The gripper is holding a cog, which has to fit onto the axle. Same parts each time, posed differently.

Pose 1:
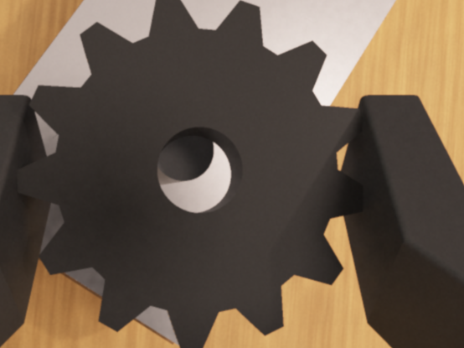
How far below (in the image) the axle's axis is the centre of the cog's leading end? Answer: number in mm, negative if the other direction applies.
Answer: +4.4
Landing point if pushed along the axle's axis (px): [186, 175]

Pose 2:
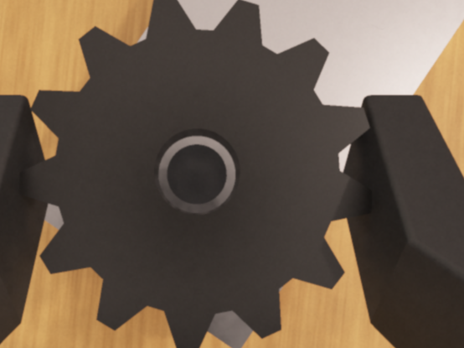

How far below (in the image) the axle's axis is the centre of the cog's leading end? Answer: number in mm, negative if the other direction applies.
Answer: +0.4
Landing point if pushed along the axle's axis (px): [196, 176]

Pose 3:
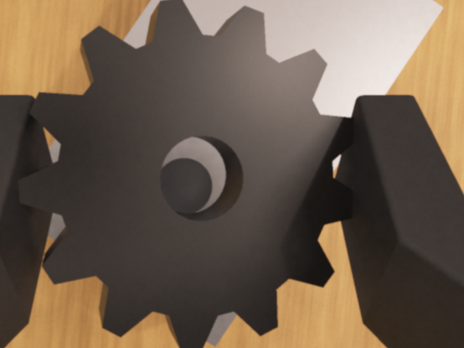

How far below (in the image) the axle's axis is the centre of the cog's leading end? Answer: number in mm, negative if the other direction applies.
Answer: -1.9
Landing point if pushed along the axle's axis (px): [184, 176]

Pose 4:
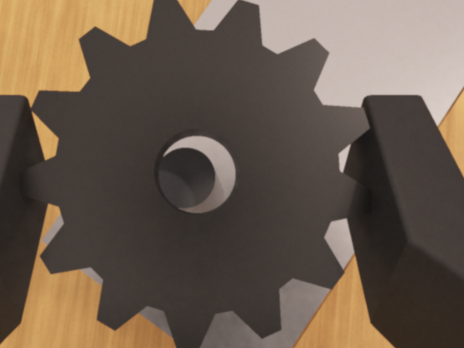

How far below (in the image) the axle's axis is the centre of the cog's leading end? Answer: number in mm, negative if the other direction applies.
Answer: +0.9
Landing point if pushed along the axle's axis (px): [201, 182]

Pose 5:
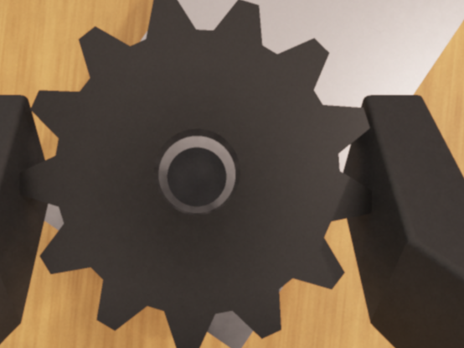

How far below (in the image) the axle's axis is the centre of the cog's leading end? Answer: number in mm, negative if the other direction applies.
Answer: 0.0
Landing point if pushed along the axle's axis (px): [196, 176]

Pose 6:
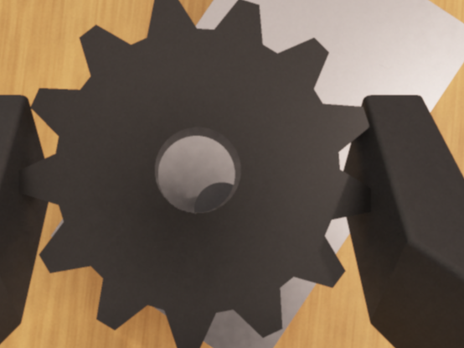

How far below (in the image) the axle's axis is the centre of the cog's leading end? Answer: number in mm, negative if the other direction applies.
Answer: -5.6
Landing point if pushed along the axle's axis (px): [196, 181]

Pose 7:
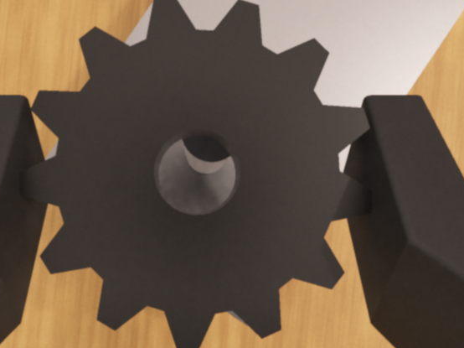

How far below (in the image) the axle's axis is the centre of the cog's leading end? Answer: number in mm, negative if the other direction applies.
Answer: +7.9
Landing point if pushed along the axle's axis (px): [196, 176]
